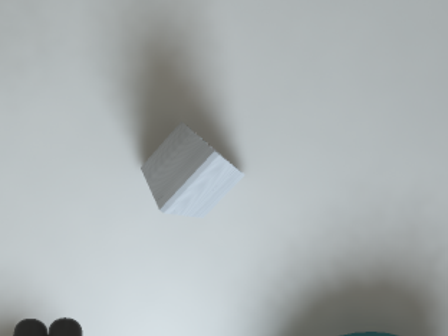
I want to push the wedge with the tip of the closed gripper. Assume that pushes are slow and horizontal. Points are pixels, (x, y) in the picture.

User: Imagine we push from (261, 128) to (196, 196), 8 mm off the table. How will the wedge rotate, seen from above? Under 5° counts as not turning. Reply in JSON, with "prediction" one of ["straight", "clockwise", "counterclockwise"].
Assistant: {"prediction": "clockwise"}
